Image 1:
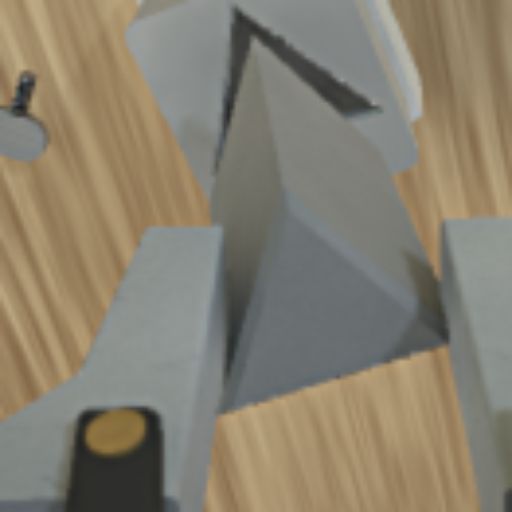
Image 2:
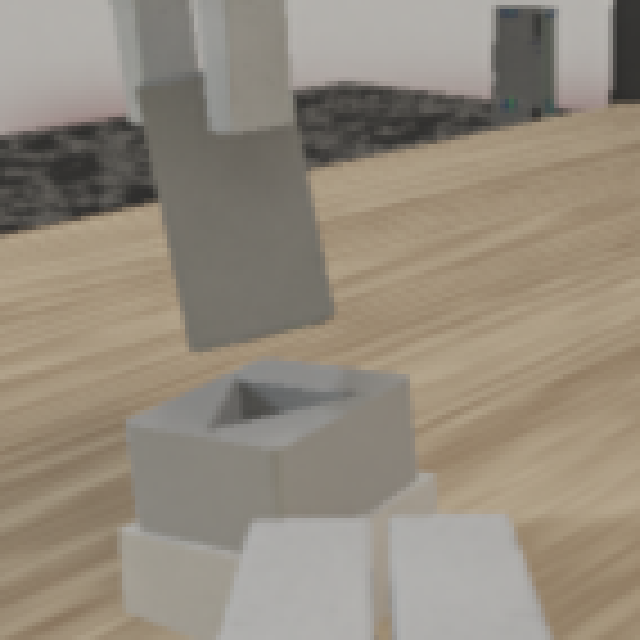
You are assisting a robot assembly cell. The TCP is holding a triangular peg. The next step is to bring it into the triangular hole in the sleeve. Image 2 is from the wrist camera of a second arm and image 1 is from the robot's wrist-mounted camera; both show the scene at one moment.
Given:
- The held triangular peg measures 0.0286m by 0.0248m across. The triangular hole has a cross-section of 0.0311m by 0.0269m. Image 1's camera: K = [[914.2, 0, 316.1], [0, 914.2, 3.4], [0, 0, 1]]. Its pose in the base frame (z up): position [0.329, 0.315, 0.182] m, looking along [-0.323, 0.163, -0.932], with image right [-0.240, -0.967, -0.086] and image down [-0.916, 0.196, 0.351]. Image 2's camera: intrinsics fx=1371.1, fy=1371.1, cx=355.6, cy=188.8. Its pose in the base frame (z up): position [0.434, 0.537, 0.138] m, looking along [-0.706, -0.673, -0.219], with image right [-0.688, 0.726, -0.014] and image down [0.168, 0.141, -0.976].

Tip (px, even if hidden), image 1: (280, 126)
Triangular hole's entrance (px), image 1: (275, 98)
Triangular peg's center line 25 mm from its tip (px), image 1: (297, 203)
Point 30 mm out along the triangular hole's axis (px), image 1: (266, 185)
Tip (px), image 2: (255, 333)
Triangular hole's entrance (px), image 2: (270, 398)
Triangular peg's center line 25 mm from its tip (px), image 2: (230, 206)
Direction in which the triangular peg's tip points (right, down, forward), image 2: [0.19, 0.98, 0.08]
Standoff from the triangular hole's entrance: 13 mm
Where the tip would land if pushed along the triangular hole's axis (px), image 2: (262, 398)
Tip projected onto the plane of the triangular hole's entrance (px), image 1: (283, 93)
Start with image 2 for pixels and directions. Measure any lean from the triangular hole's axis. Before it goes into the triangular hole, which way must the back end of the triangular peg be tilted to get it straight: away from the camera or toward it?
The back end must be tilted 6° toward the camera.
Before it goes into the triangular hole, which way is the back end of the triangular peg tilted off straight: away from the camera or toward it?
The back end is tilted 6° away from the camera.
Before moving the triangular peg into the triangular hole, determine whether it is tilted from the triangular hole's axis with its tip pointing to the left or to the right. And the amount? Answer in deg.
5° right
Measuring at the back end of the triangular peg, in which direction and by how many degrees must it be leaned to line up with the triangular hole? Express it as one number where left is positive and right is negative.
-5°
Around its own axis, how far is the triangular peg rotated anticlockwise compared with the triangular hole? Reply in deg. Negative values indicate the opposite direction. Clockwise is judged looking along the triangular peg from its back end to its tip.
-8
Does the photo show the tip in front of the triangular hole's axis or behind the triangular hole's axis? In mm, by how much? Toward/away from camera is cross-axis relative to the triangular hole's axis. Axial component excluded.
1 mm behind
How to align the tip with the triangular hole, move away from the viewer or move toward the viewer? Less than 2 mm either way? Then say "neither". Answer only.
neither
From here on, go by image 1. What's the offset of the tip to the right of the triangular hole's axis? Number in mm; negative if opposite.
1
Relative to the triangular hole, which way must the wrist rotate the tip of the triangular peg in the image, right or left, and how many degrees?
Right, 7 degrees
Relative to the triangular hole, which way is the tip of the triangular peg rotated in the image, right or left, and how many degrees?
Left, 7 degrees
